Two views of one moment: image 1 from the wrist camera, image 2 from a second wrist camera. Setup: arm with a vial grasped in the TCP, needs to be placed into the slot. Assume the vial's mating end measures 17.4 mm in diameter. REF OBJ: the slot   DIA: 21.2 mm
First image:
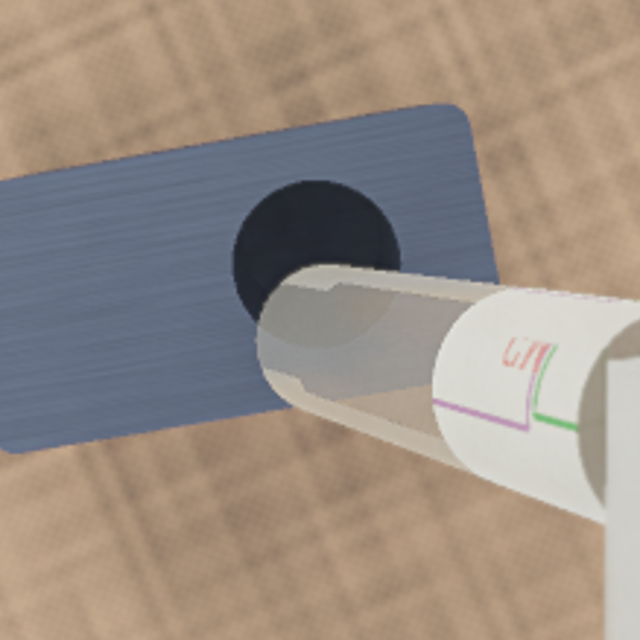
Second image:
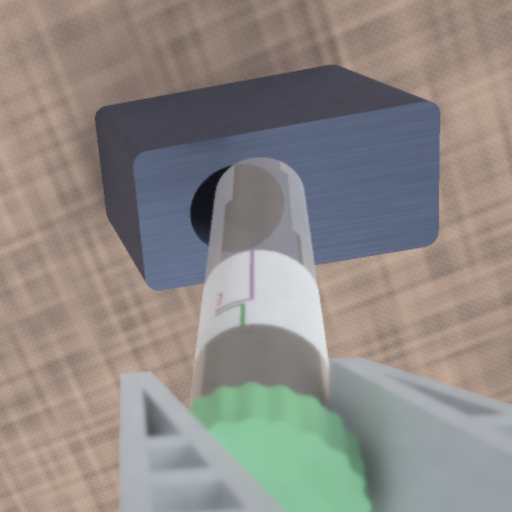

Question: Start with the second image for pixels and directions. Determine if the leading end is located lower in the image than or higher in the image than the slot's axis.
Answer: higher

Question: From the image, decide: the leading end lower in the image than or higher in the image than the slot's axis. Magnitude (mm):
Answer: higher, 8 mm

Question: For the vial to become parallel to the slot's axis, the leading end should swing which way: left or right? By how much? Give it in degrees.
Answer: left, 19 degrees

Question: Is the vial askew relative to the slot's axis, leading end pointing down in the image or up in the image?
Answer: up
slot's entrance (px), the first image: (316, 263)
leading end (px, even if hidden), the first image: (324, 338)
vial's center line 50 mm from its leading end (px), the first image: (520, 386)
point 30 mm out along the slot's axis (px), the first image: (321, 288)
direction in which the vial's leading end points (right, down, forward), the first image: [-0.27, 0.06, 0.96]
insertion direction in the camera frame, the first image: [0.06, 0.01, 1.00]
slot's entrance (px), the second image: (237, 208)
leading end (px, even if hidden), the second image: (259, 195)
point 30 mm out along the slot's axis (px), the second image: (288, 258)
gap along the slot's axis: 13 mm
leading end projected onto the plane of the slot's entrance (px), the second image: (238, 176)
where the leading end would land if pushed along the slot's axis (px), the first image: (321, 324)

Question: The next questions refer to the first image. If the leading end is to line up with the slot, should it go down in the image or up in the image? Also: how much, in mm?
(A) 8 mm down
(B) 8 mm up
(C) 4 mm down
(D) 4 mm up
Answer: B

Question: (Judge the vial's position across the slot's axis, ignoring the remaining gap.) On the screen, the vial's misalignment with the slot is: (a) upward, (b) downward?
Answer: (b) downward

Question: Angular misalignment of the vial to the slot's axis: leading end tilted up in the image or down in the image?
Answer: down

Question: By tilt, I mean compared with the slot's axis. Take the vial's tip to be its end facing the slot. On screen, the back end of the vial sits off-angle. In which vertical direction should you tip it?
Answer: Down
